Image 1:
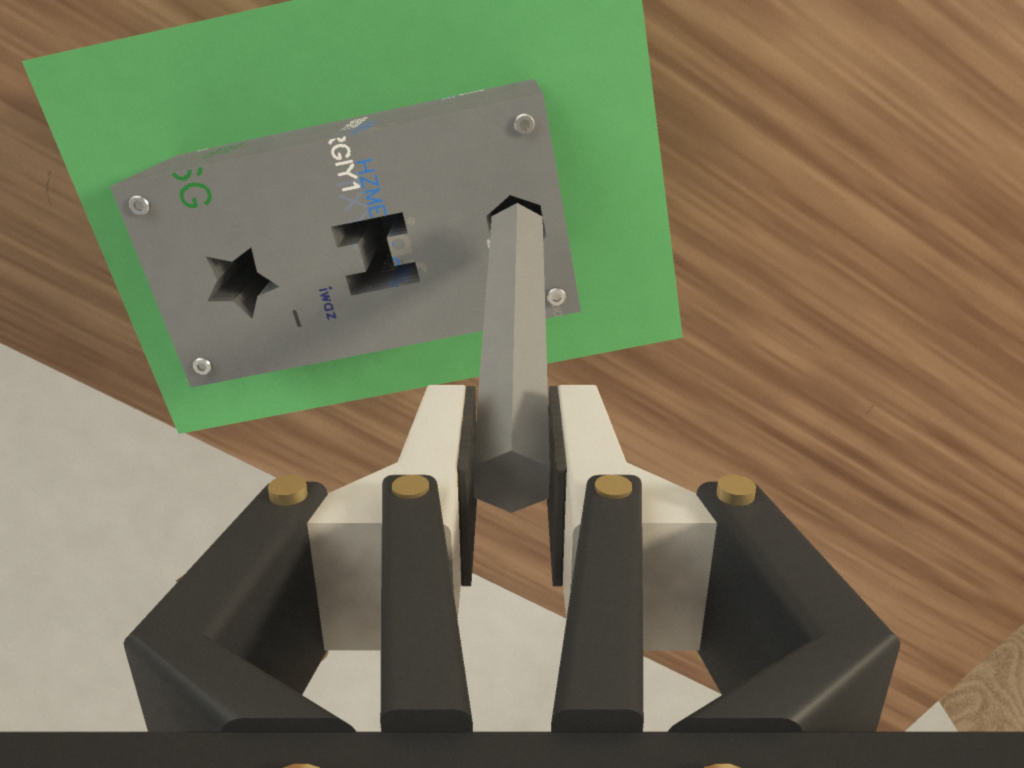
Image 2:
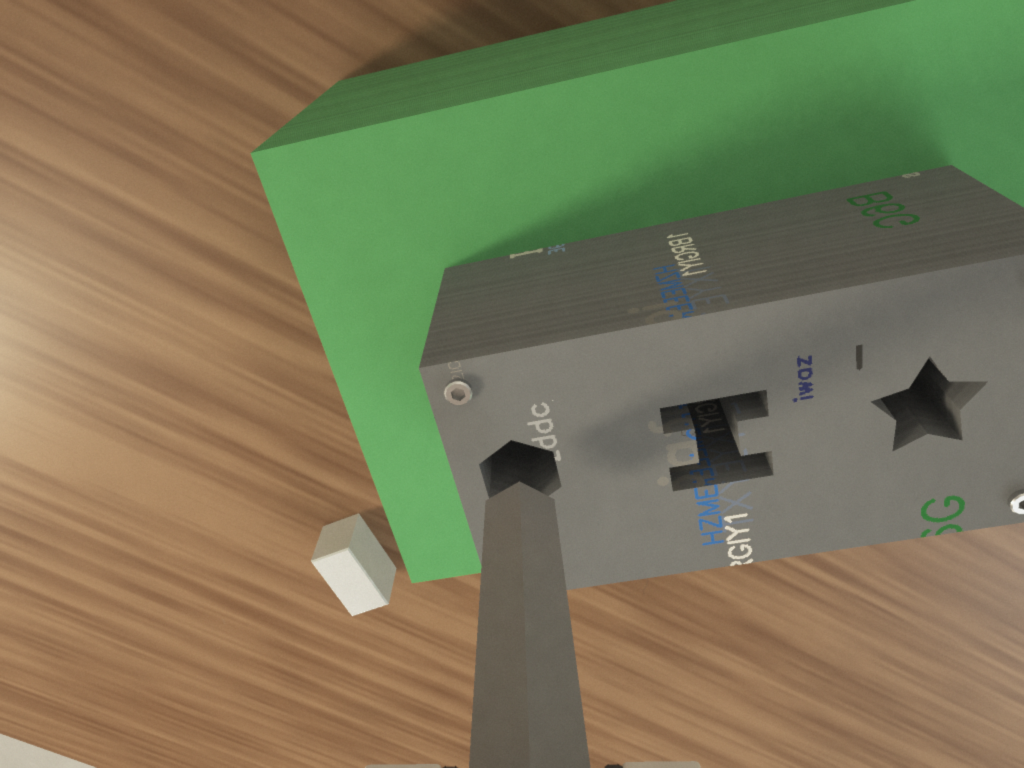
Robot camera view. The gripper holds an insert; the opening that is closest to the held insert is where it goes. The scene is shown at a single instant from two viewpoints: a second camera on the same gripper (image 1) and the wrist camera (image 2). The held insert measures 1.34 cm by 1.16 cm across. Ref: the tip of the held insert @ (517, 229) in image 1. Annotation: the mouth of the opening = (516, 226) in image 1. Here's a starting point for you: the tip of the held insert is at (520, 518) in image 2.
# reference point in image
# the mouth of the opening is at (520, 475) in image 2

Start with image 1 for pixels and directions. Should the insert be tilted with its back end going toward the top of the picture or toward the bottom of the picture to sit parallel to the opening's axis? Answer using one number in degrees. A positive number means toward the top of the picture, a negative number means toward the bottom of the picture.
14
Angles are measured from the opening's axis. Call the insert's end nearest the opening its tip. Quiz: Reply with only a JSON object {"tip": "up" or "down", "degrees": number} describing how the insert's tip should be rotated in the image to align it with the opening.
{"tip": "down", "degrees": 14}
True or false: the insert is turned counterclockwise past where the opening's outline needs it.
False
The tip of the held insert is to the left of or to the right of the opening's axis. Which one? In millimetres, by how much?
0 mm
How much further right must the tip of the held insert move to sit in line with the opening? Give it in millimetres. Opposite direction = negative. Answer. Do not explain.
0
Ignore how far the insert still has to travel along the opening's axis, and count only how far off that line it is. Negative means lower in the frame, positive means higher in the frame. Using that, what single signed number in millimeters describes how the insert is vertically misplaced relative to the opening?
+2 mm
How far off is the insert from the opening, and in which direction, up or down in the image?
2 mm up
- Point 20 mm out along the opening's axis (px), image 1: (518, 248)
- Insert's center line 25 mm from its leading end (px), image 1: (515, 286)
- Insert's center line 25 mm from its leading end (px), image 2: (522, 594)
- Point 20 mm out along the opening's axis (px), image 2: (518, 550)
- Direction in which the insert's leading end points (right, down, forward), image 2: [-0.01, -0.27, 0.96]
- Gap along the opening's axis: 10 mm
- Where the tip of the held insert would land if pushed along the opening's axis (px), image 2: (521, 483)
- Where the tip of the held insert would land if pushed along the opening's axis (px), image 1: (515, 219)
